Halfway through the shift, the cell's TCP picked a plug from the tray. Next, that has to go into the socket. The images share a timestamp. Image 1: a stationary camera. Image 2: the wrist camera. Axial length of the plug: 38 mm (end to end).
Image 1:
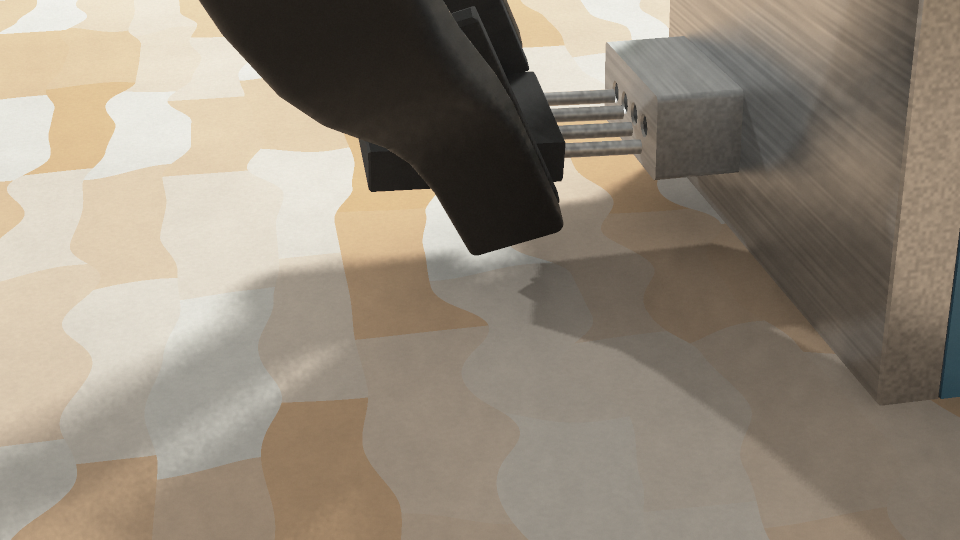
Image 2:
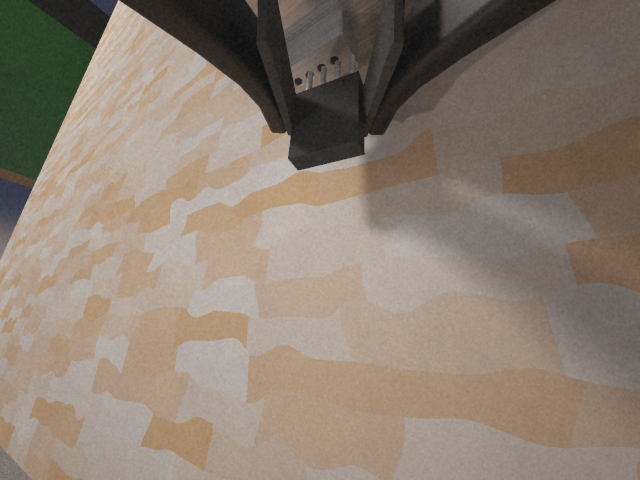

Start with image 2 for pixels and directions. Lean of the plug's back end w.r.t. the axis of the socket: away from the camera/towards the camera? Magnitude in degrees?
1.2 deg towards
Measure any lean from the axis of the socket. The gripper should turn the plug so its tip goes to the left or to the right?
So the tip goes to the left.
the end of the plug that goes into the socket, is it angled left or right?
right
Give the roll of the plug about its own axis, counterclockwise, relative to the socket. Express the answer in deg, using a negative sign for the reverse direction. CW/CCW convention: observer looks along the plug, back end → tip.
-8.7
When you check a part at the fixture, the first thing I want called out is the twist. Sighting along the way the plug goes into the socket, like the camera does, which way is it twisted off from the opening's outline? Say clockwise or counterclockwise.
clockwise
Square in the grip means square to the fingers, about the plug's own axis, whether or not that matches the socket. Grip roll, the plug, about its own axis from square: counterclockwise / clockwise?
Counterclockwise
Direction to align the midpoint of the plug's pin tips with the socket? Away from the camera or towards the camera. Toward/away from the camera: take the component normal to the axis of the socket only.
Away
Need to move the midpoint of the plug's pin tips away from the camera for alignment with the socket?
Yes
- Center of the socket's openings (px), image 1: (629, 108)
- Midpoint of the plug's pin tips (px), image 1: (626, 120)
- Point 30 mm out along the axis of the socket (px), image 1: (426, 125)
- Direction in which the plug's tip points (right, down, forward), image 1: [0.99, -0.06, 0.15]
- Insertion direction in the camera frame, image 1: [0.98, -0.10, 0.15]
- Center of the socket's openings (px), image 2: (315, 71)
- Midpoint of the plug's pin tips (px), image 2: (330, 65)
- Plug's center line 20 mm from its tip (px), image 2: (328, 110)
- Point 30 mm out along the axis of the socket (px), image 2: (312, 140)
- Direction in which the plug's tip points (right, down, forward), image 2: [0.06, -0.93, 0.37]
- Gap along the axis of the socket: 2.3 mm
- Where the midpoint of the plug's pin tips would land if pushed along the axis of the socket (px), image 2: (331, 61)
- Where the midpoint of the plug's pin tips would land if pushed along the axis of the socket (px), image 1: (641, 119)
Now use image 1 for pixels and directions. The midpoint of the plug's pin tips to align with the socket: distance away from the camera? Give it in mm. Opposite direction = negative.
6.4
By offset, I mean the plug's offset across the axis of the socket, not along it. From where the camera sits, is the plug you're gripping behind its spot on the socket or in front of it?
In front
